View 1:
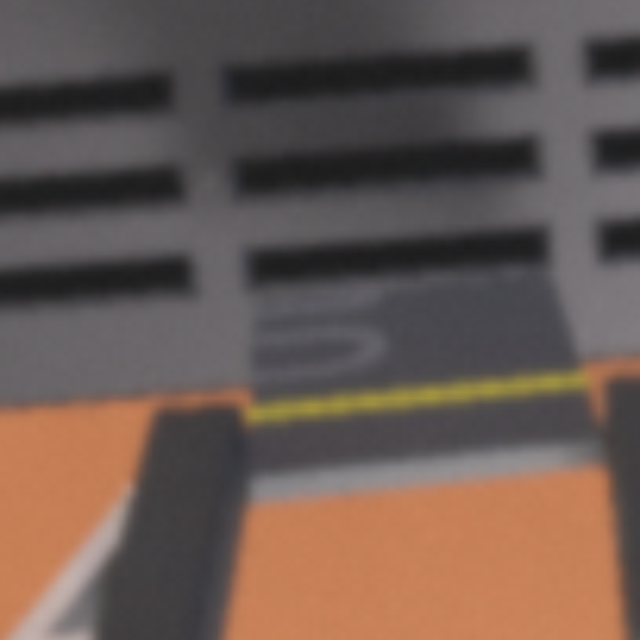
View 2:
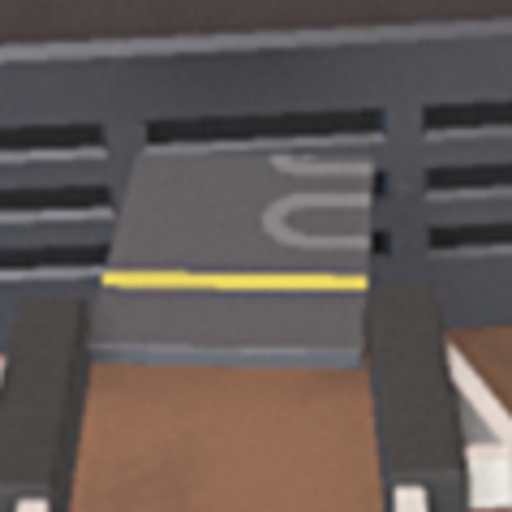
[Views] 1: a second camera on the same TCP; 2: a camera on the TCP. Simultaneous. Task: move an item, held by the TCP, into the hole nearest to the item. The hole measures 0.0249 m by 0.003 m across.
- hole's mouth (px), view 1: (396, 258)
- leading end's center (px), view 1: (404, 297)
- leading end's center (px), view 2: (254, 161)
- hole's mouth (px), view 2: (263, 131)
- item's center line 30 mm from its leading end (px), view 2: (225, 344)
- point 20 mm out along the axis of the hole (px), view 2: (265, 242)
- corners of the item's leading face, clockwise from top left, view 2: (137, 151), (372, 154), (373, 171), (139, 169)
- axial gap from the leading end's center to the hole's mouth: 7 mm
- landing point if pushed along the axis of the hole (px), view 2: (254, 125)
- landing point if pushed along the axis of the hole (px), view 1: (408, 267)
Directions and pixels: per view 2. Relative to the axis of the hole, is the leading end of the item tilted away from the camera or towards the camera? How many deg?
away, 1°
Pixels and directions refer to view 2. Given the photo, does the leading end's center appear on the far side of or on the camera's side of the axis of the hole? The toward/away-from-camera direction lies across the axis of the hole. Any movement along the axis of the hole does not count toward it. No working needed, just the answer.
camera's side
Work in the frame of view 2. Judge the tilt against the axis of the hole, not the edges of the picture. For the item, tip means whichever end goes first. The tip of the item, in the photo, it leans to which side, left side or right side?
right
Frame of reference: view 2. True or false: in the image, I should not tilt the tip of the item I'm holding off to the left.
False
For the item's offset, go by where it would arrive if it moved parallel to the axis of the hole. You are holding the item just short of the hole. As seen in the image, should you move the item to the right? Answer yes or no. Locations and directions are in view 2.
Yes
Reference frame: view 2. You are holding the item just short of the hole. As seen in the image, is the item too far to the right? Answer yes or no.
No
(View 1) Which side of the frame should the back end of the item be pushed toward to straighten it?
Left
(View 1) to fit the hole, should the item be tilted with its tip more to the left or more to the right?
right
